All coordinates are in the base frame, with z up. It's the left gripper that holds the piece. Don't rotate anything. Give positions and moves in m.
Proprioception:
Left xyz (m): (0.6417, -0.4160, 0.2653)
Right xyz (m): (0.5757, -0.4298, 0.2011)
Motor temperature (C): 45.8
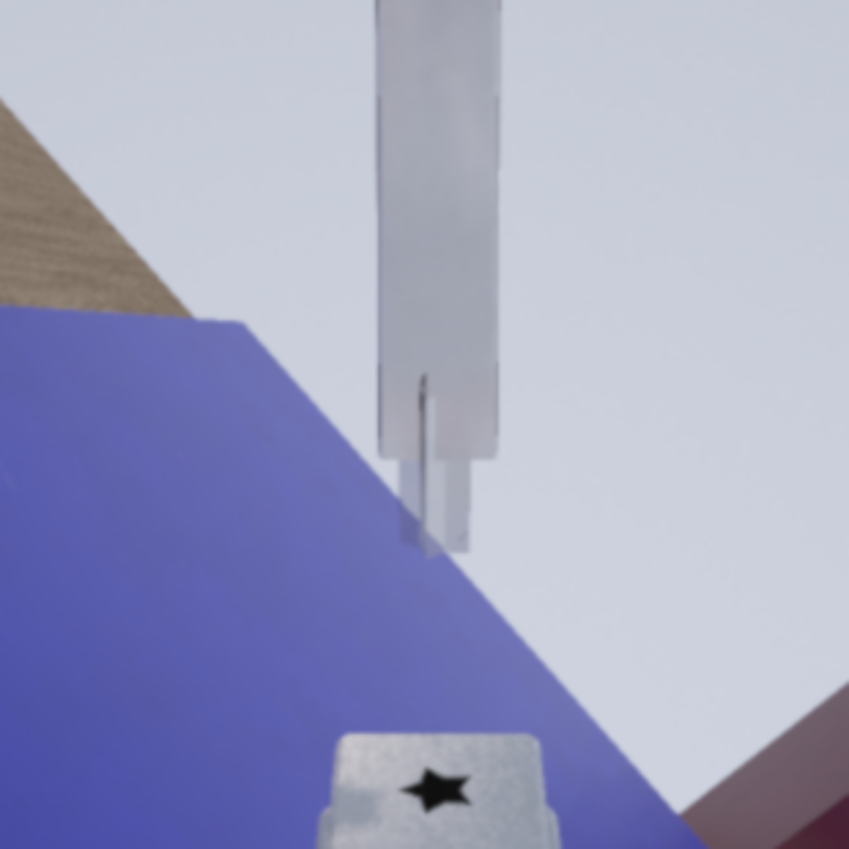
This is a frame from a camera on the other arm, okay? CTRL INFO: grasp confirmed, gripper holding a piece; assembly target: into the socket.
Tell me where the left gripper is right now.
(0.6417, -0.4160, 0.2653)
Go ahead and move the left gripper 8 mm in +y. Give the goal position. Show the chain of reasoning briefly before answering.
Now at (0.6417, -0.4160, 0.2653)
Move by (0.0000, 0.0080, 0.0000)
x: 0.6417 + 0.0000 = 0.6417
y: -0.4160 + 0.0080 = -0.4080
z: 0.2653 + 0.0000 = 0.2653
Final answer: (0.6417, -0.4080, 0.2653)
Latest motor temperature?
45.8 C
